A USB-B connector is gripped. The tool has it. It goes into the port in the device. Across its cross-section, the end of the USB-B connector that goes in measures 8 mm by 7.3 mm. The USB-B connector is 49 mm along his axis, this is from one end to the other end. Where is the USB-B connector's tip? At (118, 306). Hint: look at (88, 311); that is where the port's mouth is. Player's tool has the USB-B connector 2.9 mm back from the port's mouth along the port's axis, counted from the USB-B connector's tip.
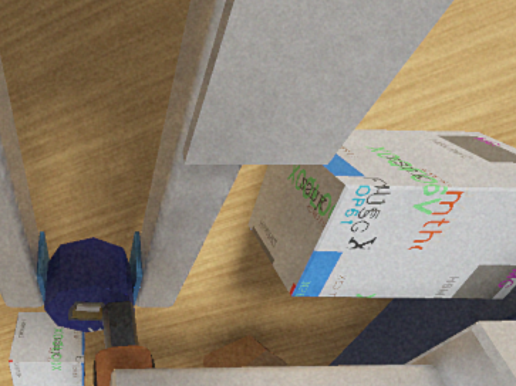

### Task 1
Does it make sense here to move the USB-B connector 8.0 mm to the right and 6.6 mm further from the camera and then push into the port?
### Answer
Not yet. That move goes the wrong way. Tilt the USB-B connector's back end 2° to the left and 10° nearer to the camera, pivoting on its tip. Turn it 7° clockwise, as seen from its back end. Shift the USB-B connector 8.0 mm to the left and 6.6 mm further from the camera. Then slide it straight in.

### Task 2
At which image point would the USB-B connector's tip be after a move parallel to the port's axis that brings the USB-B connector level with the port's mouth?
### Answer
(117, 297)

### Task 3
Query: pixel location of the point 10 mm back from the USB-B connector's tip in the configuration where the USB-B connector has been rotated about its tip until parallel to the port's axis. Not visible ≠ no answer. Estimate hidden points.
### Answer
(120, 341)

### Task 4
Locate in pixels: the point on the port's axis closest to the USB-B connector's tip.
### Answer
(88, 320)

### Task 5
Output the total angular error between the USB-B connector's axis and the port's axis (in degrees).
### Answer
10
